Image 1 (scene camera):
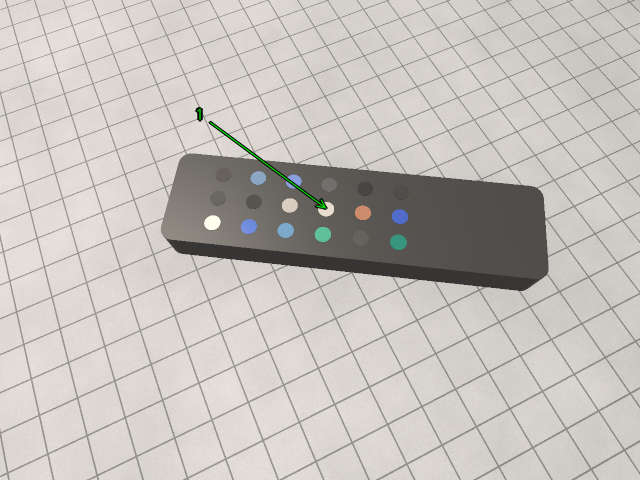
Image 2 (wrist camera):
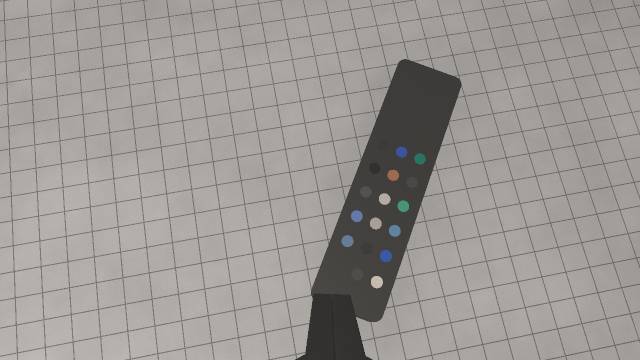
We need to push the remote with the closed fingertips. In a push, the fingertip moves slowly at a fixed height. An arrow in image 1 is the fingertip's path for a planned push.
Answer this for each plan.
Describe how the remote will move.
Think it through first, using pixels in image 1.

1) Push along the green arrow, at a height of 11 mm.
Center of mass: (352, 220)
Path: (210, 122) to (325, 207)
Looking along the push, its line passes 4 mm right of the center of mass.
The fingertip meets that side 57° from head-on, so it slides along it, and the force ends up right of the center of mass.
That turns it counterclockwise.
Answer: It slides, and turns counterclockwise by about 20° (seen from above).
